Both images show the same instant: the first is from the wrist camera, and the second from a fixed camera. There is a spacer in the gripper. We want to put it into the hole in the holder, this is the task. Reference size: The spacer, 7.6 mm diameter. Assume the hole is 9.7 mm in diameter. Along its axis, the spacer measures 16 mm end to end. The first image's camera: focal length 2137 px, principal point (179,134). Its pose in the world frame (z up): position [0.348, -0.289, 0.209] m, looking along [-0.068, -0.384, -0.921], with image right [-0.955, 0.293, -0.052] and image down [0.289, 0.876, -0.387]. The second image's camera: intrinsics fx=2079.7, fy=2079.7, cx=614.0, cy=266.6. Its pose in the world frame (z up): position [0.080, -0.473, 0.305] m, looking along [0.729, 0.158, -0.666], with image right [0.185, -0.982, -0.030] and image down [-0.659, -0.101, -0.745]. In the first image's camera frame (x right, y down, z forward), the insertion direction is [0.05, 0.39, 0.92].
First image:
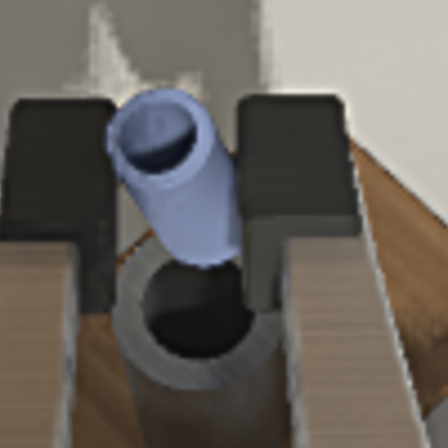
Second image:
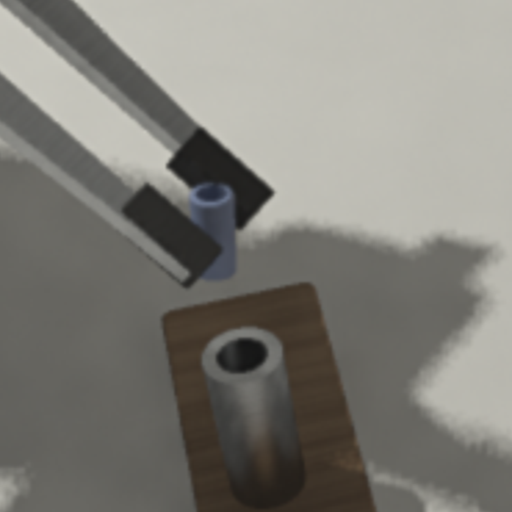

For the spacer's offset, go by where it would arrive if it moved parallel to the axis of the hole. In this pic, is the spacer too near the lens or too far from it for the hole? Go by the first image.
Too near
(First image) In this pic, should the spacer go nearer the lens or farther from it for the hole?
Farther
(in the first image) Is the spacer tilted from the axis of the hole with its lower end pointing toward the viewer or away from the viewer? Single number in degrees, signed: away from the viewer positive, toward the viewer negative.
-1
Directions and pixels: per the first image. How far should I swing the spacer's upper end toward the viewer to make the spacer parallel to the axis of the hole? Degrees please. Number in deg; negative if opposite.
1
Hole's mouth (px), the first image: (199,305)
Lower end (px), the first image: (206,217)
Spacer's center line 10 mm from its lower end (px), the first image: (176,168)
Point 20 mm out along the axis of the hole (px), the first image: (187,222)
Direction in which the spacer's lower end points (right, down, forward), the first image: [0.22, 0.38, 0.90]
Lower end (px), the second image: (215,269)
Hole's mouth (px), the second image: (242,355)
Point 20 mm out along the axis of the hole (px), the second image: (225,275)
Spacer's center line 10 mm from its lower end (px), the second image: (212,222)
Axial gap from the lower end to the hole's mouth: 22.5 mm
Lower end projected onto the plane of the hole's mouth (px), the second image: (234,359)
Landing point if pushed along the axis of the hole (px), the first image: (217,311)
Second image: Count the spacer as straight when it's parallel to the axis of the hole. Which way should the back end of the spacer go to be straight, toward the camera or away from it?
Toward the camera, by 7°.
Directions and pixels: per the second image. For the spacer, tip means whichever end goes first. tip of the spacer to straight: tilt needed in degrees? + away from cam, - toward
+7°
